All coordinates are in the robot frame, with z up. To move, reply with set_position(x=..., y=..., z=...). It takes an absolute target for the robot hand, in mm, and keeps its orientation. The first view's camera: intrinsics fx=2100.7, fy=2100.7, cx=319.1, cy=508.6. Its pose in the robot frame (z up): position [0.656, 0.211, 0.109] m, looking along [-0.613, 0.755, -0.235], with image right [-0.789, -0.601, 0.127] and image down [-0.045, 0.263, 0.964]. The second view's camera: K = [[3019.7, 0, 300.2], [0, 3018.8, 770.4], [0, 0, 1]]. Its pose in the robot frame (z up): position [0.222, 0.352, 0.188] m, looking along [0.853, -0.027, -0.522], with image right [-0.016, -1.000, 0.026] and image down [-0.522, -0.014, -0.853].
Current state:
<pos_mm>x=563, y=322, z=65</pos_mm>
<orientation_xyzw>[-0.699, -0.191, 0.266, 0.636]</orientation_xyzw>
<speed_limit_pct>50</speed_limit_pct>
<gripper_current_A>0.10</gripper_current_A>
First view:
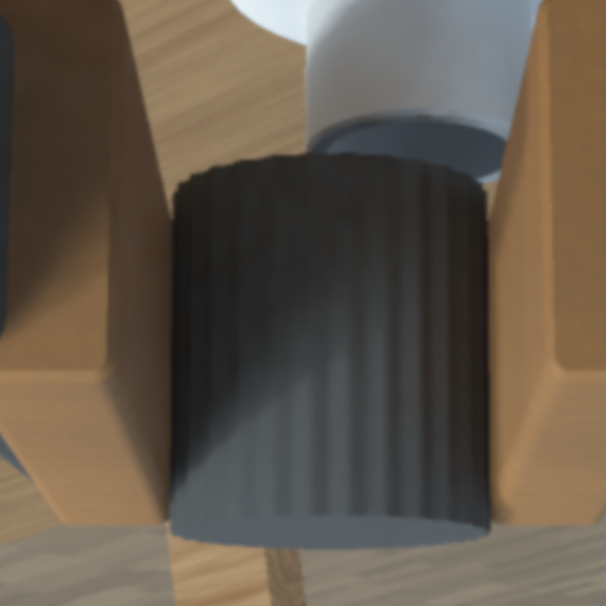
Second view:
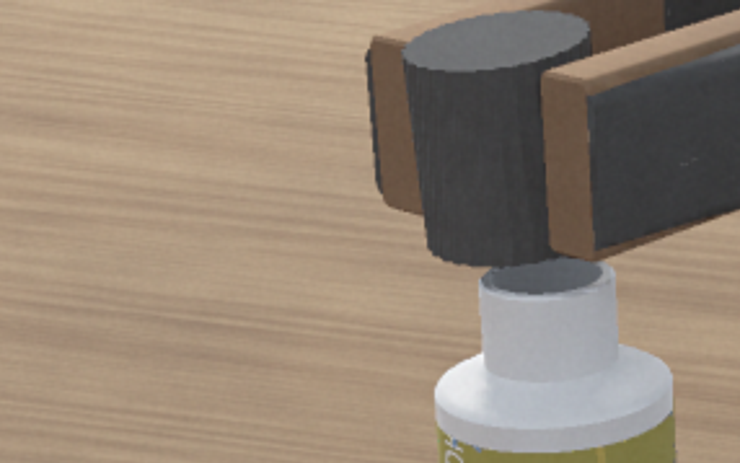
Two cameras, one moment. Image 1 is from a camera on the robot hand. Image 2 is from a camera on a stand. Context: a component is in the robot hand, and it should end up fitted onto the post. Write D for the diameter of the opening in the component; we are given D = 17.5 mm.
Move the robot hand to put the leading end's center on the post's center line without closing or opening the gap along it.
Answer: set_position(x=557, y=319, z=66)
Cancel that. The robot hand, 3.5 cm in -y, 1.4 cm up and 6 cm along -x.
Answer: set_position(x=503, y=287, z=79)
